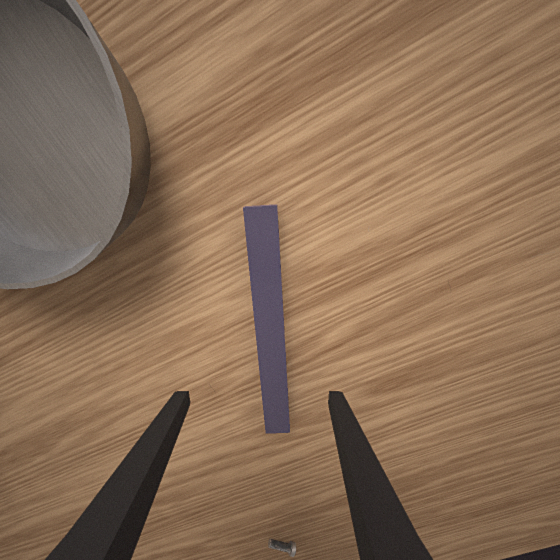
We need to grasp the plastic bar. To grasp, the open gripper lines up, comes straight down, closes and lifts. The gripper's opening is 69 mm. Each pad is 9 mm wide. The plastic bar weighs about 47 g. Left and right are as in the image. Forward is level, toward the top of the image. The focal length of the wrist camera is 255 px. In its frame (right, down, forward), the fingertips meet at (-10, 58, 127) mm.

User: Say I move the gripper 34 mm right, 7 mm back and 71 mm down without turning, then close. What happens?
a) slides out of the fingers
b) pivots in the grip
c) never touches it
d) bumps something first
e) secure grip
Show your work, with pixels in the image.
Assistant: Open fingertips: (266, 332) and (355, 333)
Their height above the table: 8 mm
Way in: a finger hits the plastic bar at (265, 340).
Answer: d
